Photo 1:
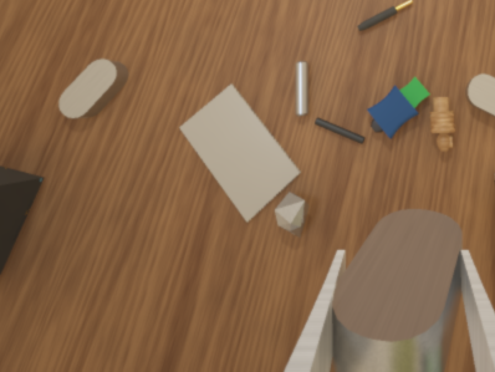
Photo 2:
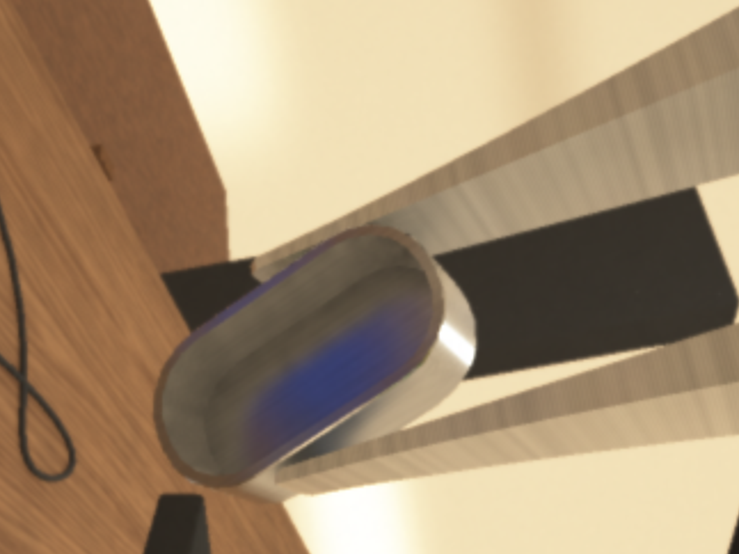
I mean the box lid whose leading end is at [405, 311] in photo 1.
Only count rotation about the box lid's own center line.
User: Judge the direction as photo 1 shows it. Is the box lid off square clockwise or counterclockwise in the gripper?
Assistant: Clockwise

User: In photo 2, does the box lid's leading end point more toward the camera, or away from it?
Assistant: Toward

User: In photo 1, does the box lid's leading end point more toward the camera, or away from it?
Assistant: Away

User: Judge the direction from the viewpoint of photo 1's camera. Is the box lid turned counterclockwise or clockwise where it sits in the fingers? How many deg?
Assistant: 18° clockwise
